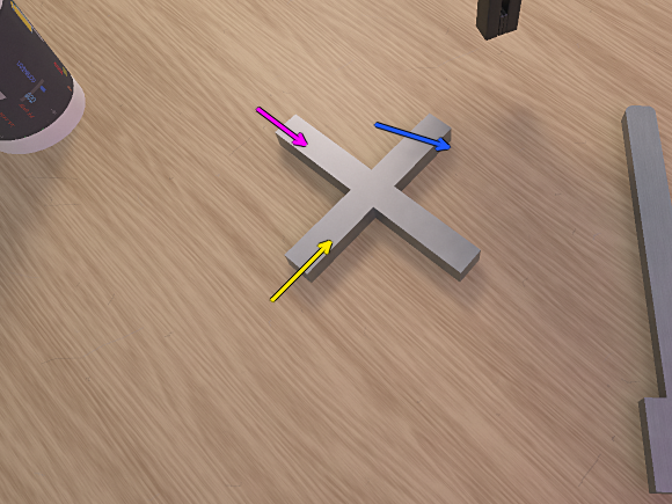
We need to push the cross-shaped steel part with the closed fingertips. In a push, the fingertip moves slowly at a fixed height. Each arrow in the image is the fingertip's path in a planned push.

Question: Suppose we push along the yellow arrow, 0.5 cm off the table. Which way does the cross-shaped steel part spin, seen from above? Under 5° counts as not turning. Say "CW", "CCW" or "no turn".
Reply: no turn
